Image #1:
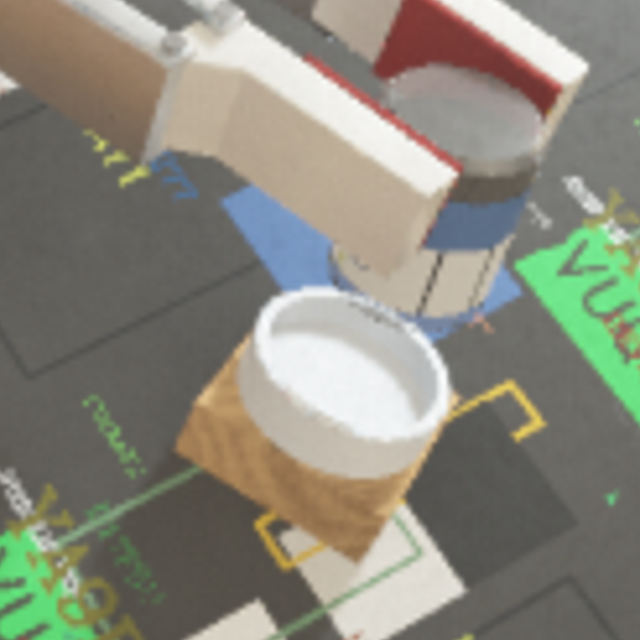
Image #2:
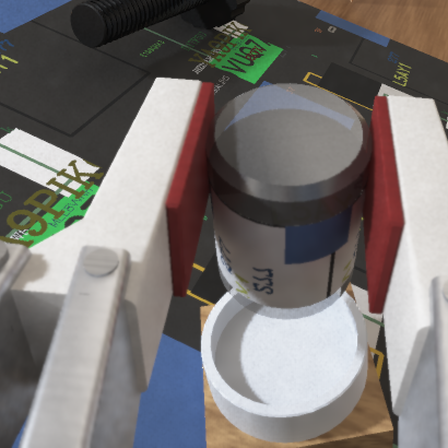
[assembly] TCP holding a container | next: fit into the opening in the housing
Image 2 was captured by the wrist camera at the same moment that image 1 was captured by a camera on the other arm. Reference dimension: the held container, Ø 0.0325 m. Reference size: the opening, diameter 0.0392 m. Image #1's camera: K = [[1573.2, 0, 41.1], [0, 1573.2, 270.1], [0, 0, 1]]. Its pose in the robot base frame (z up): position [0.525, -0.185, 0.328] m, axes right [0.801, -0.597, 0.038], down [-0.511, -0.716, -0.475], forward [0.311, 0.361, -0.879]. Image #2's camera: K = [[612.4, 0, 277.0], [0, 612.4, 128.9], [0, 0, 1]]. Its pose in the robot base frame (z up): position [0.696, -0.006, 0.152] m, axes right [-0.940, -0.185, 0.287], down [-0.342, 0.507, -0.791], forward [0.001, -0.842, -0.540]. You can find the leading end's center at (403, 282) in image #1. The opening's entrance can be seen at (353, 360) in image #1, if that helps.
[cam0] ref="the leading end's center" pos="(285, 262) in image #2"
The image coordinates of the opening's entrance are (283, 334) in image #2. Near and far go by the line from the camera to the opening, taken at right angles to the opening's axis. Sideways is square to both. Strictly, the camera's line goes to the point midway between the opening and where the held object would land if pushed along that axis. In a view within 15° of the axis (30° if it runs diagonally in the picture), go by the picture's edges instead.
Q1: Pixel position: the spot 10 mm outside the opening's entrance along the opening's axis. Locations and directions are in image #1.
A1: (371, 328)
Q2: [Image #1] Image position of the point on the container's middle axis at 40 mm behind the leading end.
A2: (459, 129)
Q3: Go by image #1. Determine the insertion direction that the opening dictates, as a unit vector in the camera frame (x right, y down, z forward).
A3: [-0.24, 0.71, 0.66]
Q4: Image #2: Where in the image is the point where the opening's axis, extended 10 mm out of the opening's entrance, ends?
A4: (280, 311)
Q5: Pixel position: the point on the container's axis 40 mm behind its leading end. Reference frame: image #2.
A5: (288, 145)
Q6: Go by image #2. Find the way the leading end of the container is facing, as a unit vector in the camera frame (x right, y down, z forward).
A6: [0.00, 0.73, 0.69]
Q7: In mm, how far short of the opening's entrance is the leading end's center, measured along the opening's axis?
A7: 27 mm
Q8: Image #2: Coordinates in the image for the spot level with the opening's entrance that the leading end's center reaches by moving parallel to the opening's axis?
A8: (293, 328)
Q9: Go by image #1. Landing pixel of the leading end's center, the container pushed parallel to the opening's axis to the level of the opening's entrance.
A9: (354, 370)
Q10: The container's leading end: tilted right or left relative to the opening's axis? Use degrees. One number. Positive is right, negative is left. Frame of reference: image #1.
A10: 7
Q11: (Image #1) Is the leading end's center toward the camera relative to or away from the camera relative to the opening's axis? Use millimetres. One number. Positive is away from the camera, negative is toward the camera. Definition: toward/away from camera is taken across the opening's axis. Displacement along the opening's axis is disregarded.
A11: -3
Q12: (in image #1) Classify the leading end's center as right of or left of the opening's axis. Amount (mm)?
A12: right, 1 mm
